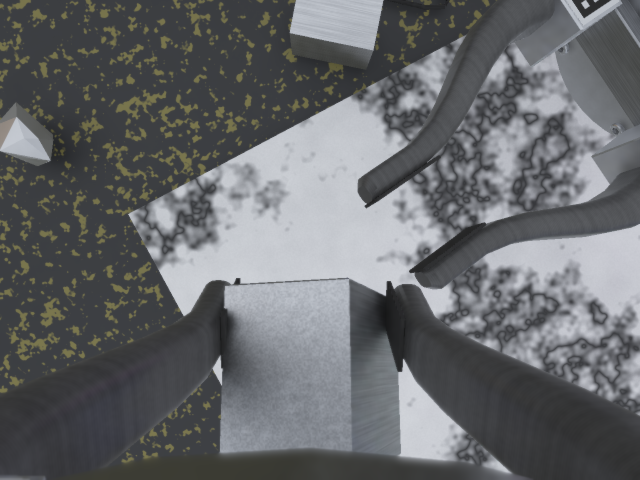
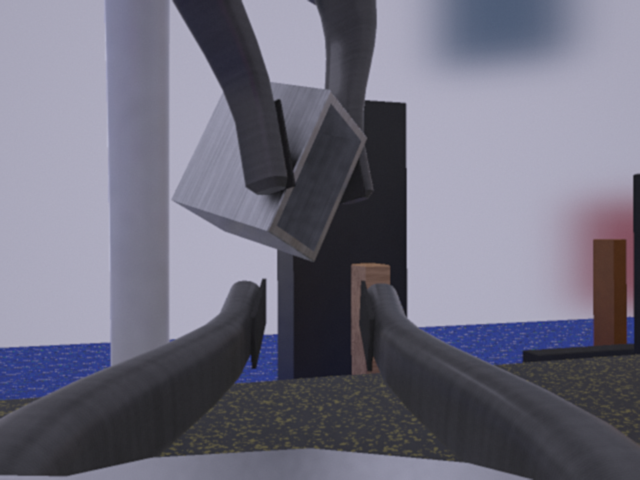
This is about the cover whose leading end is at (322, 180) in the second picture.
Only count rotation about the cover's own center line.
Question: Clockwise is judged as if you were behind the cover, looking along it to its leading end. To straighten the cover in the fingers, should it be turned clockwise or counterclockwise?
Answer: Clockwise
